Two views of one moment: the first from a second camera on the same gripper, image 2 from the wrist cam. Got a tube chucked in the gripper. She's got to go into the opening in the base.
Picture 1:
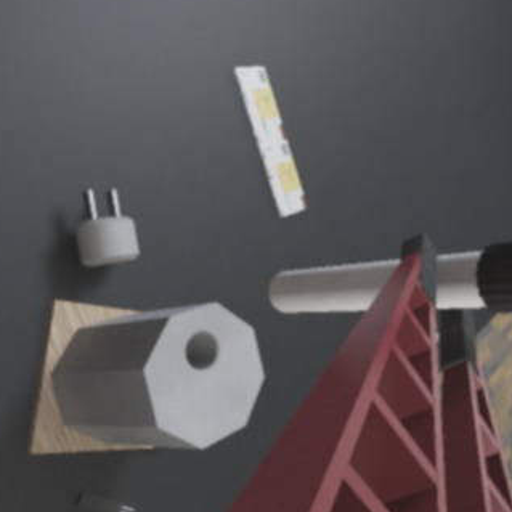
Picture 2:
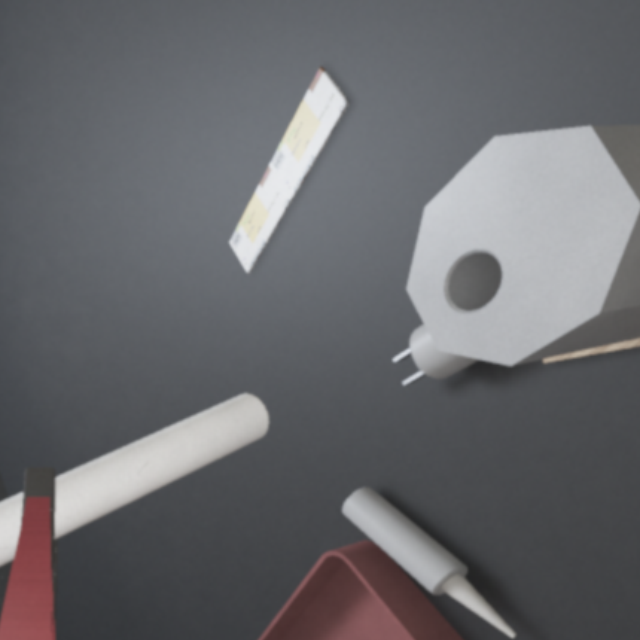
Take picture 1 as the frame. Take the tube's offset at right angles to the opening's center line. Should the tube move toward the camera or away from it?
away

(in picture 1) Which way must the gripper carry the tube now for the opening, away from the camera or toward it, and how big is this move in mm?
Away from the camera, 24 mm.

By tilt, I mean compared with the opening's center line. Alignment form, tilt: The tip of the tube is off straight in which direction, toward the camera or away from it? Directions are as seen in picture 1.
The tip is off straight by 11° away from the camera.

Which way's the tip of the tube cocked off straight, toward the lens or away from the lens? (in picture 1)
Away

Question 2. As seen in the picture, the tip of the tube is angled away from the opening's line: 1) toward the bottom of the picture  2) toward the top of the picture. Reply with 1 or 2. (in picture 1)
2

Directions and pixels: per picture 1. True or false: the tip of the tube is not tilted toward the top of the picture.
False
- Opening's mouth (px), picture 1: (202, 351)
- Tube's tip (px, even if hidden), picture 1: (285, 291)
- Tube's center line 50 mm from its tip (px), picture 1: (376, 286)
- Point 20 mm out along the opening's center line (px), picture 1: (232, 348)
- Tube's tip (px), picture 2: (252, 415)
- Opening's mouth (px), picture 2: (472, 282)
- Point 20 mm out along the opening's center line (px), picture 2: (427, 288)
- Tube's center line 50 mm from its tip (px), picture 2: (123, 476)
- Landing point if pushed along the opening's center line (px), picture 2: (435, 377)
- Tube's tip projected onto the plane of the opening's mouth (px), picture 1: (152, 309)

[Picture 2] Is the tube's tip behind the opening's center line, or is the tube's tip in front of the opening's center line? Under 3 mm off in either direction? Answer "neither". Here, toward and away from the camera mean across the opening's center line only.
Behind

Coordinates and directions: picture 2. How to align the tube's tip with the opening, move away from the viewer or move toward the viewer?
Toward

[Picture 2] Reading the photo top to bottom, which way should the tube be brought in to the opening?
Toward the top

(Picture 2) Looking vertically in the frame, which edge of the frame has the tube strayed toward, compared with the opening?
The bottom edge
